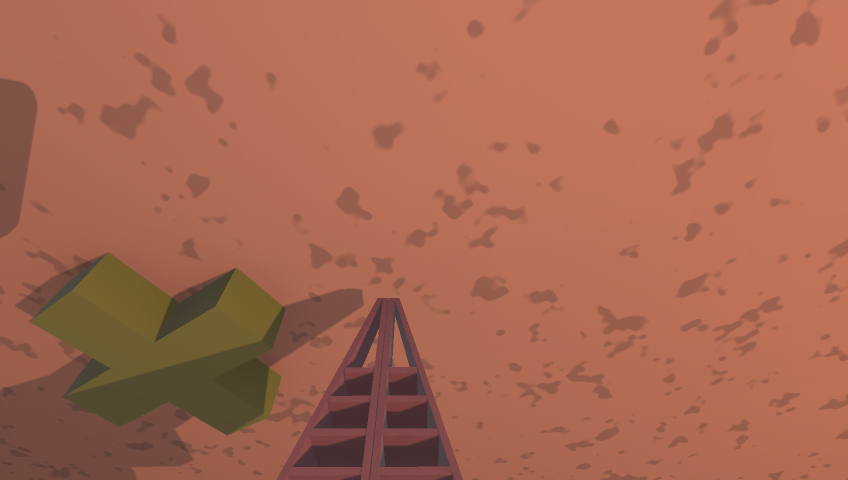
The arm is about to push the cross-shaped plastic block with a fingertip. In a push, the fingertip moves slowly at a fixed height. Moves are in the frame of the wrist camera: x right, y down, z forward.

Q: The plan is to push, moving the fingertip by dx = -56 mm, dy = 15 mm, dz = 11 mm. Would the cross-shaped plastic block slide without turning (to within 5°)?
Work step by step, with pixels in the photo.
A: The push goes from (389, 307) to (215, 349).
In the photo, it goes mostly left.
The center of mass is at (173, 353). Projected to the push's height, it's at (169, 360).
The push's line passes through the center of mass.
Pushing left, through the center of mass, slides it with almost no turn.
Answer: Yes

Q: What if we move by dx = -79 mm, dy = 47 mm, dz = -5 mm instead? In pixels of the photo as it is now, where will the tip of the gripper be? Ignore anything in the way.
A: (107, 475)

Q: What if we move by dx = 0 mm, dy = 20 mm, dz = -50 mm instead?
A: (367, 459)

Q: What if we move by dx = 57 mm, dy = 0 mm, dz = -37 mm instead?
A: (646, 334)

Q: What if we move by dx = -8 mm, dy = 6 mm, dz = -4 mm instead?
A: (359, 329)

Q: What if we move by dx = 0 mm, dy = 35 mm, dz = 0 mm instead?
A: (389, 425)
